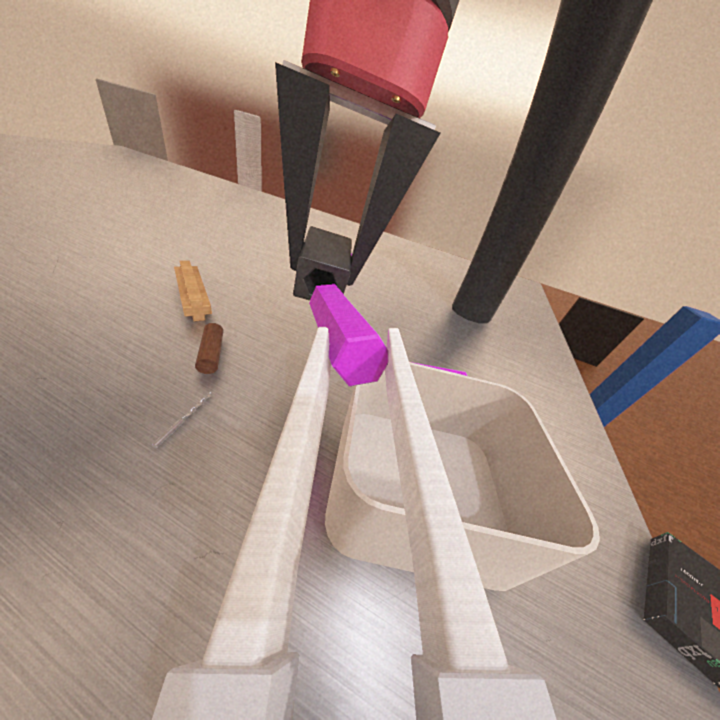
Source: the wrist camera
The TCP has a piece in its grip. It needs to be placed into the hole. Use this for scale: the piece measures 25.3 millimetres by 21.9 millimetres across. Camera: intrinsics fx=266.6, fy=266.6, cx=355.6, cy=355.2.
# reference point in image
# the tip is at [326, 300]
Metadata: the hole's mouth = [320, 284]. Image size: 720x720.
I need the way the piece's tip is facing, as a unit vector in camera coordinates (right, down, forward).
[-0.25, -0.44, 0.86]
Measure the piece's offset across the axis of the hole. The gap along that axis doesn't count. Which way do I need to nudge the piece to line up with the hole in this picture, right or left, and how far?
Left, 6 mm
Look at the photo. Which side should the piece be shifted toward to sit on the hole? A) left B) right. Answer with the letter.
A
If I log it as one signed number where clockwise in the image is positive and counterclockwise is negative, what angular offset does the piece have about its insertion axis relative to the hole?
-17°
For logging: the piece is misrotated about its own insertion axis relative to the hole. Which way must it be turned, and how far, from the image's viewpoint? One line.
clockwise 17 degrees
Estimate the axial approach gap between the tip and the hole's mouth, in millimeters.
19 mm
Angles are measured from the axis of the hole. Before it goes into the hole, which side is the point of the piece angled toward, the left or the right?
It's angled toward the left.
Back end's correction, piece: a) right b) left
b
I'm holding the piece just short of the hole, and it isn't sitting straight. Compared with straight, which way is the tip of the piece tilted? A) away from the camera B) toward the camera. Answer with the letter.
A
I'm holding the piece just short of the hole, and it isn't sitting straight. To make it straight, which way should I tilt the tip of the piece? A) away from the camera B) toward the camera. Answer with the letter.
B
